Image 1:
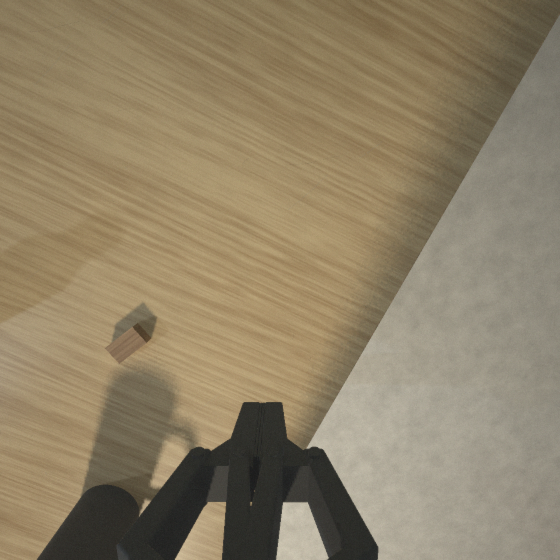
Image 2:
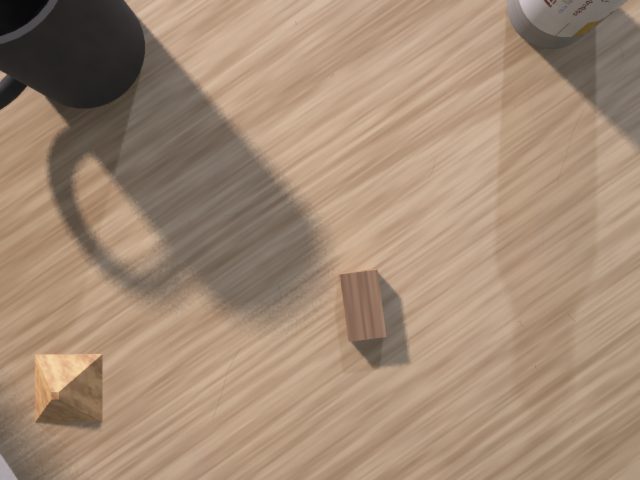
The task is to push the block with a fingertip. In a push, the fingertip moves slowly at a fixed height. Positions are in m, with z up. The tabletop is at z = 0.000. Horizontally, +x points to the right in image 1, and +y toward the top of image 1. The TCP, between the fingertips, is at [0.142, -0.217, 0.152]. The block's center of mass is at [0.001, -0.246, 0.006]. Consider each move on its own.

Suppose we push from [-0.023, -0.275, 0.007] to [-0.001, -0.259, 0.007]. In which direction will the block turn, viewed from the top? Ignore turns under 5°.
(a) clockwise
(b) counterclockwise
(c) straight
b

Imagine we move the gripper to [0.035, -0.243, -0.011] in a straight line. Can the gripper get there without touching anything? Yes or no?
No

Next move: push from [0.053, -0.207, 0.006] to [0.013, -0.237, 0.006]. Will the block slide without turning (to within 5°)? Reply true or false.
true

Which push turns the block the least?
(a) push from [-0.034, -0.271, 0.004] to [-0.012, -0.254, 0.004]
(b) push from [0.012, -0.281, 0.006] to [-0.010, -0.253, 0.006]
(a)

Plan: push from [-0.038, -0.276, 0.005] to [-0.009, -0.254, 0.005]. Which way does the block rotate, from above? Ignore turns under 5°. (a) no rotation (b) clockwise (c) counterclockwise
a

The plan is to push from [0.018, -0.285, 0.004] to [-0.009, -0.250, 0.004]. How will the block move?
It slides, and turns clockwise by about 35° (seen from above).

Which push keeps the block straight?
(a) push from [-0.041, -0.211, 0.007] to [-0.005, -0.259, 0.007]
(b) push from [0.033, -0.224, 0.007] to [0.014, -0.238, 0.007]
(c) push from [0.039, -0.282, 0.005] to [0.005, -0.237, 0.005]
(b)
